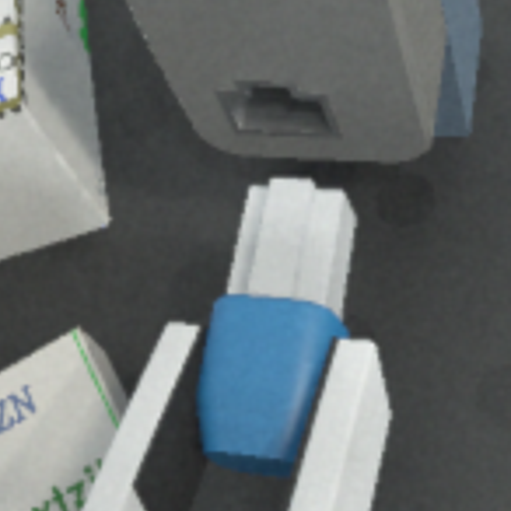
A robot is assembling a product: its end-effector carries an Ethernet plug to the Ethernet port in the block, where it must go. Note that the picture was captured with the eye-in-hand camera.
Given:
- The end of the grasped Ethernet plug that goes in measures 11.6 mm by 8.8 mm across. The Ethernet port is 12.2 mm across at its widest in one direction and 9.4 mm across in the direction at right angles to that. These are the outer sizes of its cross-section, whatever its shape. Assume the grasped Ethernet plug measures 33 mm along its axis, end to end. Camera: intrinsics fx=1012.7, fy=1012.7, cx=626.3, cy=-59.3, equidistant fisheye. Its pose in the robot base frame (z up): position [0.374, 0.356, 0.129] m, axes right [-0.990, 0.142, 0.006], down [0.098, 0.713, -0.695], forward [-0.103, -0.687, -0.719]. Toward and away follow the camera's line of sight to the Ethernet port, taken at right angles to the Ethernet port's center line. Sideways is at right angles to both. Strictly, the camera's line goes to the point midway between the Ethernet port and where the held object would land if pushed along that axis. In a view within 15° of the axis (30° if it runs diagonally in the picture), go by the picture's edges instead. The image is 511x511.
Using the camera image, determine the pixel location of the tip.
[303, 201]
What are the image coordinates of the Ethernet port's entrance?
[278, 114]
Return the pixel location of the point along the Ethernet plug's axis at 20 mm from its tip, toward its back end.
[275, 356]
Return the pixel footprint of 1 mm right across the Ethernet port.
8.2
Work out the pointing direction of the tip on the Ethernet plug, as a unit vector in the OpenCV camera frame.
[0.00, -0.72, 0.69]
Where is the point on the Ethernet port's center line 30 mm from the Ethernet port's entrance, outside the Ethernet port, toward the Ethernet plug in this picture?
[229, 344]
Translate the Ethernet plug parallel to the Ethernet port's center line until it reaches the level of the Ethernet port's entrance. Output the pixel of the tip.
[316, 137]
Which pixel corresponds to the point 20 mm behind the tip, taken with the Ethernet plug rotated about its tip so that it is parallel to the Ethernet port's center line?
[275, 356]
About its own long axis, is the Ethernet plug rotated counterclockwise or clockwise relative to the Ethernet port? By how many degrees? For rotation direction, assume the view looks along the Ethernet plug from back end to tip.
0°
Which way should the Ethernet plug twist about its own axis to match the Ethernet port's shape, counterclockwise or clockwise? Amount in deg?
0°
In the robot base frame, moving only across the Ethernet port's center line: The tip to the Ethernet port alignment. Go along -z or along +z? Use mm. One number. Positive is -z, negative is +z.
-5
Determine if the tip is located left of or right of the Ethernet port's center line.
Right
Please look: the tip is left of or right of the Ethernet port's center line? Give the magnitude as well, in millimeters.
5 mm right
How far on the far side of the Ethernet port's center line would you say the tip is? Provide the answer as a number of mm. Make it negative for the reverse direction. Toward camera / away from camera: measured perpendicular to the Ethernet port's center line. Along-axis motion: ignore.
3
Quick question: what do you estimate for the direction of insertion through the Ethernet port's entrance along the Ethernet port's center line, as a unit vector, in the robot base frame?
[-0.14, -0.99, 0.00]
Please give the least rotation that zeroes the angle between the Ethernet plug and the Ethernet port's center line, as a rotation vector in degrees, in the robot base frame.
[0, 0, 0]
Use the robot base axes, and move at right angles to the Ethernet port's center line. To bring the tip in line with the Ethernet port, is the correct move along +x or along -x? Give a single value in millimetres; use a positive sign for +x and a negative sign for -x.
4
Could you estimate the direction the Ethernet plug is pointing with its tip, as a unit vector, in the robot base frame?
[-0.14, -0.99, 0.00]
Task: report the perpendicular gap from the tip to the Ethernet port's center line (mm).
6
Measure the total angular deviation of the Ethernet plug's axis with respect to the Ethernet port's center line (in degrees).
0
